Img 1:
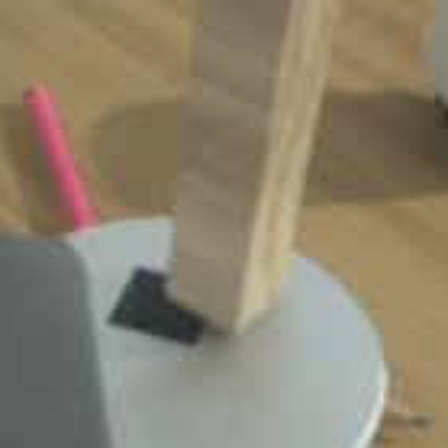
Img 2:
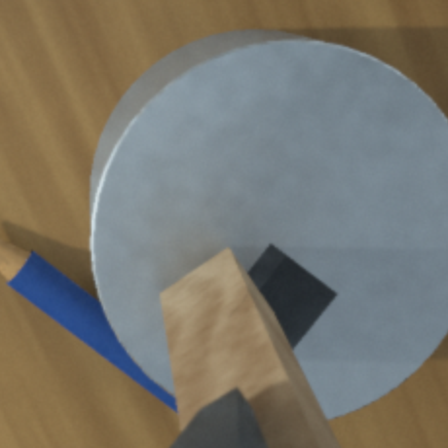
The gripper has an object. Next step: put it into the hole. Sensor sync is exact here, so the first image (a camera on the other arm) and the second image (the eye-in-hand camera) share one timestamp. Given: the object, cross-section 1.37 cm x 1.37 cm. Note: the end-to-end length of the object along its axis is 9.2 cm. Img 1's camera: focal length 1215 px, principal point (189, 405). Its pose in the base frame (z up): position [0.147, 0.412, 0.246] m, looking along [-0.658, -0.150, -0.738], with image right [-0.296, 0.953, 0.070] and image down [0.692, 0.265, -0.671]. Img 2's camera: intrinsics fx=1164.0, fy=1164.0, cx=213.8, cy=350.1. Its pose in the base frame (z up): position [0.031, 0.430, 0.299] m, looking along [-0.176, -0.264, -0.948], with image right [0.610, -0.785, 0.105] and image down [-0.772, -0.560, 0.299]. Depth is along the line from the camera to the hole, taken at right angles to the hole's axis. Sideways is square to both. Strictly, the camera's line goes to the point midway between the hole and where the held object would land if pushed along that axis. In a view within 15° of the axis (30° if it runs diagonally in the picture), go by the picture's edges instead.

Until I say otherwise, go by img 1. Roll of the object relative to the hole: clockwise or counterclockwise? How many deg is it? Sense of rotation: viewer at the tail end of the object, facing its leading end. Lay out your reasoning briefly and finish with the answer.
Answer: Across its leading end, its midline runs from (190, 274) to (259, 312)
Matched to the hole, that would run from (184, 282) to (265, 304)
So it's rolled about 18° clockwise
Answer: 18° clockwise

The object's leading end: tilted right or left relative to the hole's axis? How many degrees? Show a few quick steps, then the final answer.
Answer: Leading end at (224, 293)
50 mm back along its center line: (267, 11)
If it were straight, that would be at (259, 11)
The difference has a component of 8.4 px right
At about 7.62 px/mm, that's 8.4 / 7.62 = 1.1 mm
Its tail end leans asin(1.1 / 50) = 1° that way, so its leading end points left
Answer: 1° left

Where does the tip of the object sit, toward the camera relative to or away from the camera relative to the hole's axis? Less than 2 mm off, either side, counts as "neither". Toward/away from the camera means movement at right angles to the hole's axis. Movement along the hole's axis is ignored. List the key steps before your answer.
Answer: Img 1: leading end at (224, 293), hole at (164, 305)
Img 2: leading end at (217, 303), hole at (277, 303)
Let g be the gap along the axis, d the offset away from img 1's camera, and s the offset to the right in img 1
s ≈ 9.4 mm
In img 1 it looks 2.7 mm out along the axis: 0.73 g + 0.68 d - 0.02 s = 2.7
In img 2 it looks -8.6 mm across the axis (right is positive): -0.82 d - 0.57 s = -8.6
Solving: g = 0.3 mm, d = 4.0 mm
Answer: away

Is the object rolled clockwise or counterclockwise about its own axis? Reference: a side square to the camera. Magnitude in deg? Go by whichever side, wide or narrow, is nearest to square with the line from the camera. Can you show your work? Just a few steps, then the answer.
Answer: Across its leading end, its midline runs from (190, 274) to (259, 312)
Square to the camera, that would run from (182, 286) to (266, 299)
So it's rolled about 29° clockwise
Answer: 29° clockwise

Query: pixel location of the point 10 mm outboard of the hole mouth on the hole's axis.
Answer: (168, 257)

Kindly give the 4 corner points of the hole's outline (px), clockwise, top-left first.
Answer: (136, 265), (221, 288), (194, 347), (105, 323)

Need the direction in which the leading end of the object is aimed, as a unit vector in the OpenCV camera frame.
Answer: [-0.09, 0.67, 0.73]

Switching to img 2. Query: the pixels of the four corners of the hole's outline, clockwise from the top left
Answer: (270, 242), (338, 294), (283, 361), (216, 312)

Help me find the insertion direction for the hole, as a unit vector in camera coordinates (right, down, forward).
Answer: [-0.10, -0.30, 0.95]

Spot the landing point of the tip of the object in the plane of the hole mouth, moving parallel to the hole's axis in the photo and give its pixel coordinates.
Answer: (217, 302)

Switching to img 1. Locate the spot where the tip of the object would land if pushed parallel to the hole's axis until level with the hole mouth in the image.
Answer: (224, 294)

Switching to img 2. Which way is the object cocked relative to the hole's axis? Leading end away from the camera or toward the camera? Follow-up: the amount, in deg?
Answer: 1° away
